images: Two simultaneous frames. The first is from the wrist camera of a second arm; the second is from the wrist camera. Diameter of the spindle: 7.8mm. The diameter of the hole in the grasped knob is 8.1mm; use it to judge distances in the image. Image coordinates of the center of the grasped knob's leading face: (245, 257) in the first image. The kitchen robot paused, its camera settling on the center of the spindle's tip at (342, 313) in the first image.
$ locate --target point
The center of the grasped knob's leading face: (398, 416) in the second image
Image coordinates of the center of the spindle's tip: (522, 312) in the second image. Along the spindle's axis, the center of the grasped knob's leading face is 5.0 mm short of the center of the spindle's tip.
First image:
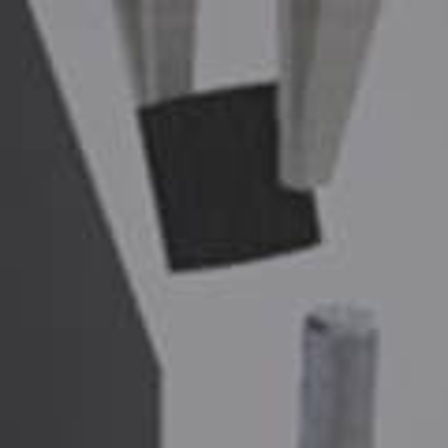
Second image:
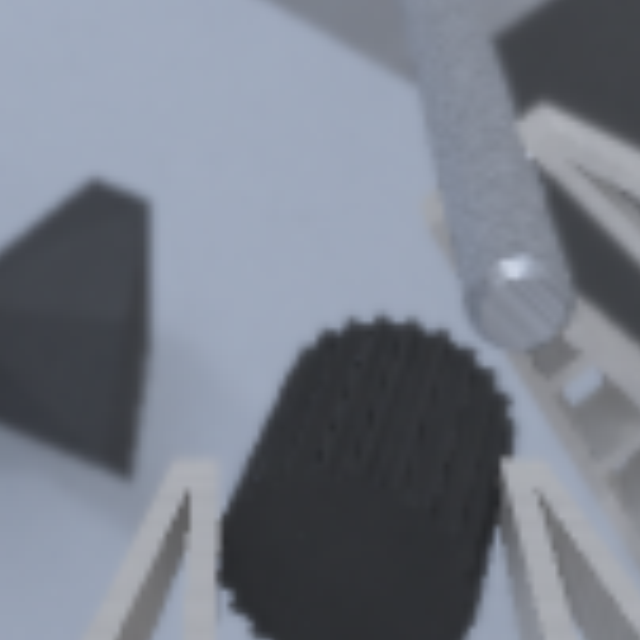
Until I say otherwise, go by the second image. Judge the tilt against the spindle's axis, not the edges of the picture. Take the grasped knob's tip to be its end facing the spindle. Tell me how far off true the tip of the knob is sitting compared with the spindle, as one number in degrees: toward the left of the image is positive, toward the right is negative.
-16°
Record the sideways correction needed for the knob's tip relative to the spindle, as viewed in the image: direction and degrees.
Left, 16°
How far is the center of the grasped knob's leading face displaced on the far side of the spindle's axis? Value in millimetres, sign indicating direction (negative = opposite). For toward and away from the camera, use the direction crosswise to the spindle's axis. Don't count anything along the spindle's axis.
3
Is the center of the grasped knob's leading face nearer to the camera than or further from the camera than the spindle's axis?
further
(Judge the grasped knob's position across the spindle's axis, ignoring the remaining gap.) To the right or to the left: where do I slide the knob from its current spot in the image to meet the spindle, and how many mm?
To the right, 10 mm
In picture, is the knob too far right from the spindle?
No
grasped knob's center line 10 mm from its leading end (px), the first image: (227, 160)
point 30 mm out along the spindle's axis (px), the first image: (356, 8)
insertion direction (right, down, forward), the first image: [-0.03, 0.95, 0.30]
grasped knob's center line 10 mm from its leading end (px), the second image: (366, 510)
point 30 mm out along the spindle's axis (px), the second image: (607, 623)
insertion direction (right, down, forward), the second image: [-0.01, -0.40, 0.92]
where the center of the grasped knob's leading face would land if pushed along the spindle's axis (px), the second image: (392, 373)
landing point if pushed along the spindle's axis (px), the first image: (245, 303)
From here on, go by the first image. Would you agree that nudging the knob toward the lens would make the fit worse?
No
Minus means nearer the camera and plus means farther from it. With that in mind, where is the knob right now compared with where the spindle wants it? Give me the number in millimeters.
+2 mm
